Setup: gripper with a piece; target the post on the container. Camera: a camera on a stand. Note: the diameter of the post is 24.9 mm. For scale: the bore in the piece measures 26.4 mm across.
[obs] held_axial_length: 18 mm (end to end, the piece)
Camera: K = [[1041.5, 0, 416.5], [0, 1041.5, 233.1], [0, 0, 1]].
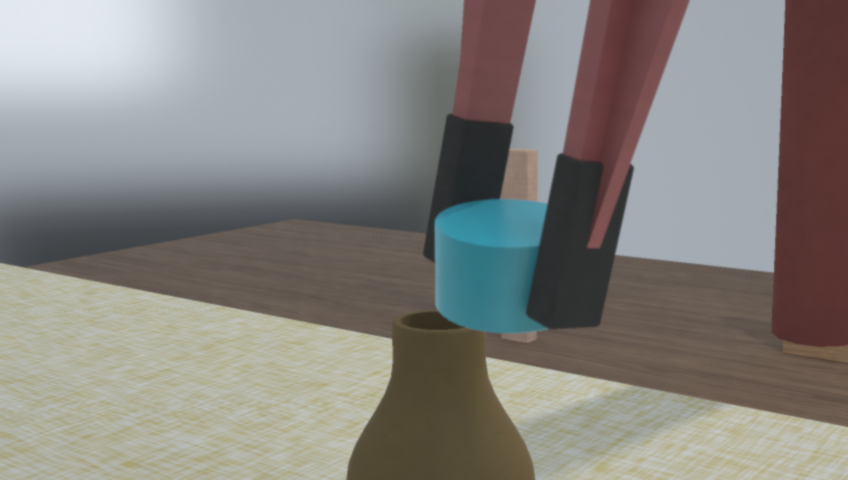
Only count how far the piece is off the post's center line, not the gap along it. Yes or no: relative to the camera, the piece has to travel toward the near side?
No
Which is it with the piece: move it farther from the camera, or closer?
Move it farther from the camera, 57.7 mm.
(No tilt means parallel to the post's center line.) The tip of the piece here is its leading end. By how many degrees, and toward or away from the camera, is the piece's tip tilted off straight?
11 degrees, away from the camera.
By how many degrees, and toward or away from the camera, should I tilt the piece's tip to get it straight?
11 degrees, toward the camera.
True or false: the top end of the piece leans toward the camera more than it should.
True
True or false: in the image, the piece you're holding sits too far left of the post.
False
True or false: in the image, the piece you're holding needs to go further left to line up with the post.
True
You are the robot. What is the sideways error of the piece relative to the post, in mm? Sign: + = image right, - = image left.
+15.6 mm
